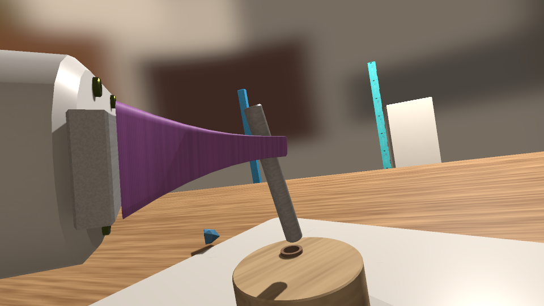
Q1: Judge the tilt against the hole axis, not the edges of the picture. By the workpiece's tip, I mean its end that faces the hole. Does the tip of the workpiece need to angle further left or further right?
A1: Further left
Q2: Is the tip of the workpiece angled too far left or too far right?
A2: Too far right
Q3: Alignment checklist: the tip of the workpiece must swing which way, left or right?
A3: left
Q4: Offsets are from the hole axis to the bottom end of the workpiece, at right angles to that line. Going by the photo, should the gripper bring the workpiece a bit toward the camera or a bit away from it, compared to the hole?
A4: A bit away from the camera, 16.2 mm.
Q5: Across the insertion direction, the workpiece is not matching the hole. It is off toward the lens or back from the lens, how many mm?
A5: Toward the lens, 16.2 mm.
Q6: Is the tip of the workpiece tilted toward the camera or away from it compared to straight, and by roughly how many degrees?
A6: Away from the camera, 9°
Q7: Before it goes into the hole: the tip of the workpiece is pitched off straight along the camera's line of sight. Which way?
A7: Away from the lens
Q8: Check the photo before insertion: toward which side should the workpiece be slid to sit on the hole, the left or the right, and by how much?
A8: The left, 2.3 mm
